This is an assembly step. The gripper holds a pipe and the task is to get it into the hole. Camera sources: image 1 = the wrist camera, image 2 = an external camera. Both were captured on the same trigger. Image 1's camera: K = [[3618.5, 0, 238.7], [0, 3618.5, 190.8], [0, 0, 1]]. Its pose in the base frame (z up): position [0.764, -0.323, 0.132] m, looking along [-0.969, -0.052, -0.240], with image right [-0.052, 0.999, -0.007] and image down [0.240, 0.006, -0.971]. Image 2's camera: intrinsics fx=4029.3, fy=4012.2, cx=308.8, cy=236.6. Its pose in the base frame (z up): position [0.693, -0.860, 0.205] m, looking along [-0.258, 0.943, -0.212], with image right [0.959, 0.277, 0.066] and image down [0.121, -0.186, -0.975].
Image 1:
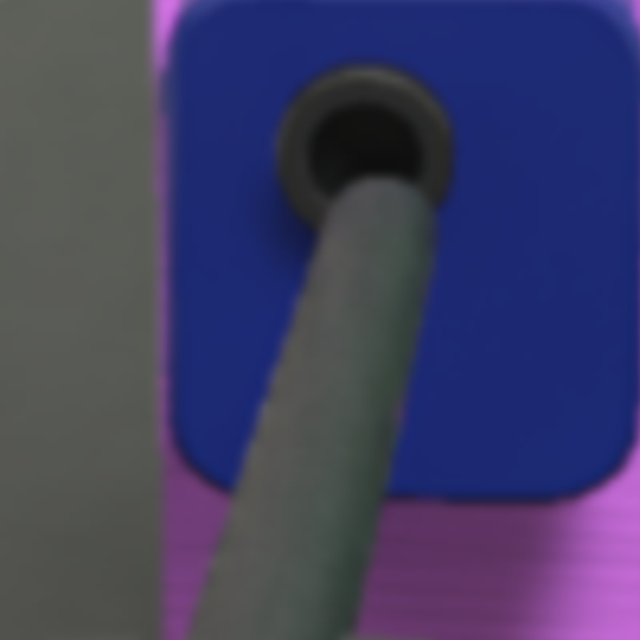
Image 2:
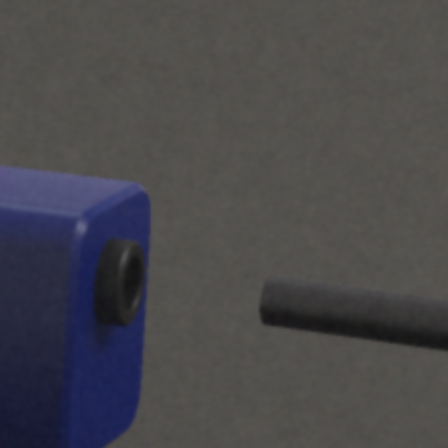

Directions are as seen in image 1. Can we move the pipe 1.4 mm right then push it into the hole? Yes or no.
No. That move goes the wrong way. Tilt the pipe's rear end 3 deg right, pivoting on its leading end. Shift the pipe 1.4 mm left. Then slide it straight in.
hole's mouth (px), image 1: [364, 160]
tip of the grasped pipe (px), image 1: [381, 233]
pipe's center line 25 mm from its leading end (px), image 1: [351, 343]
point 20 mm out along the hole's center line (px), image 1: [358, 233]
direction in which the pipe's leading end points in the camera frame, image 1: [0.11, -0.24, 0.97]
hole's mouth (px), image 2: [132, 284]
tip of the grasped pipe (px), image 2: [268, 299]
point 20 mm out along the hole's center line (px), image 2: [266, 301]
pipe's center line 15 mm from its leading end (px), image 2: [368, 314]
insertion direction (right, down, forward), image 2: [-0.96, -0.12, 0.26]
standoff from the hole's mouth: 19.9 mm
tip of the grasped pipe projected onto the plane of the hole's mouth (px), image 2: [135, 282]
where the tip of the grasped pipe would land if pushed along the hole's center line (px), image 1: [385, 161]
